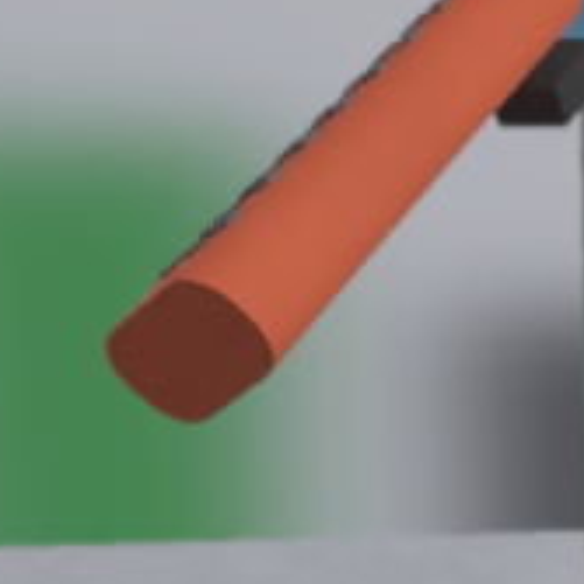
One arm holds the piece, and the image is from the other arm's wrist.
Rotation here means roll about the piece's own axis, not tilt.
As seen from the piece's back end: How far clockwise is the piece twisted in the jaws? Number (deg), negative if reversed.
30

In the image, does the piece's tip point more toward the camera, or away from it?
toward
